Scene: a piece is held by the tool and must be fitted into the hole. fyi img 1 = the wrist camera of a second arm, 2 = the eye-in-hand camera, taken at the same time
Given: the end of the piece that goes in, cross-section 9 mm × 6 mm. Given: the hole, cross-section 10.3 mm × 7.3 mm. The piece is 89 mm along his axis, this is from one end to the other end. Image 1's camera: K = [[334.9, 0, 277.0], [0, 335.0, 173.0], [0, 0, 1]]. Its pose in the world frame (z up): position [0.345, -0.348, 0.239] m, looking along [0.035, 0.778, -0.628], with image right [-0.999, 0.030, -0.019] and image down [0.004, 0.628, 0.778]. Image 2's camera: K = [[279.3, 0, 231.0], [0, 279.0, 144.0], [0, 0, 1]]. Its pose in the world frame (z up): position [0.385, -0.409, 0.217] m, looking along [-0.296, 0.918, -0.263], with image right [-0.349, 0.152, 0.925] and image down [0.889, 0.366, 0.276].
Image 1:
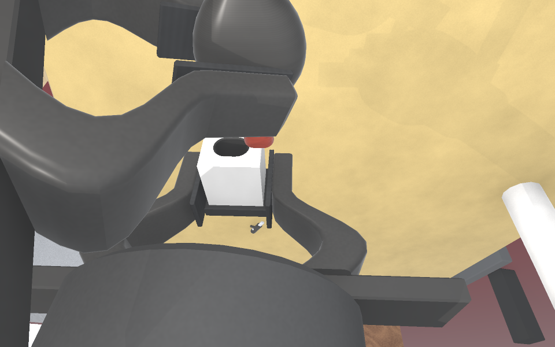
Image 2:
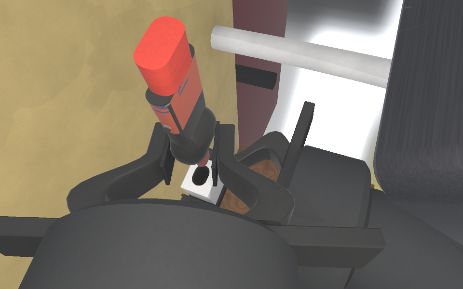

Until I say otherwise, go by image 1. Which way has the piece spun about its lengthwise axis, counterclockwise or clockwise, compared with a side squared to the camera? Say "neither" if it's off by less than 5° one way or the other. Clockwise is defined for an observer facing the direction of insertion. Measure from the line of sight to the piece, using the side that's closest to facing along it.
Clockwise
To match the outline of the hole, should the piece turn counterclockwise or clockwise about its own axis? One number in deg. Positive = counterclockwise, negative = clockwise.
-1
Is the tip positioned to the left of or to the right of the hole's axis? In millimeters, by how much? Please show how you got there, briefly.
Tip at x=259, y=140, hole at x=231, y=146
Gap along the axis ≈ 0.5 mm
Pushed straight in, it lands at x=259, y=141
Its miss has a component of 28.4 px right
Scale that way ≈ 3.28 px/mm
Offset = 28.4 / 3.28 = 8.7 mm
Answer: 8.7 mm right
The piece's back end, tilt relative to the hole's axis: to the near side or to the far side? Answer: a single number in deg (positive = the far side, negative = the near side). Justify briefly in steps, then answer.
If it were straight, the piece would be seen about 45° from end-on
It's seen about 37° from end-on
Its back end leans 45 - 37 = 8° to the near side, so its tip points to the far side
Answer: -8
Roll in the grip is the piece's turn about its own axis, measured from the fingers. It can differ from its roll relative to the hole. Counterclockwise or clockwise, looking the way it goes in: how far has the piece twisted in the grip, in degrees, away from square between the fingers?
clockwise, 19 degrees
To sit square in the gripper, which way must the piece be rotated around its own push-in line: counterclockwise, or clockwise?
It must be rotated counterclockwise, by 19 degrees.
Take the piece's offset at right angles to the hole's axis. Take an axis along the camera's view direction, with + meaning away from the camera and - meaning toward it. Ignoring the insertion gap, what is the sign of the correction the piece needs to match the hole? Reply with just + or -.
-
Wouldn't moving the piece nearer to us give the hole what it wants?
Yes
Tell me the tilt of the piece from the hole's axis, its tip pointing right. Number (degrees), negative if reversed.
1
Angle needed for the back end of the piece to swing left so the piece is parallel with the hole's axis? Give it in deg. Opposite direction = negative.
-1
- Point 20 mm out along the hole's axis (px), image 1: x=221, y=92
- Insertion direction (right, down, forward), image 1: [0.02, 0.63, 0.78]
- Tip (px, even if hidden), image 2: x=203, y=158
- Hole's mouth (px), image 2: x=200, y=175
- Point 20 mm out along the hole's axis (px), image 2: x=189, y=162
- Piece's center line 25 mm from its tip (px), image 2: x=196, y=142
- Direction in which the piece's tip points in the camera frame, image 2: [0.01, 0.34, 0.94]
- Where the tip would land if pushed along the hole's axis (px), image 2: x=203, y=159
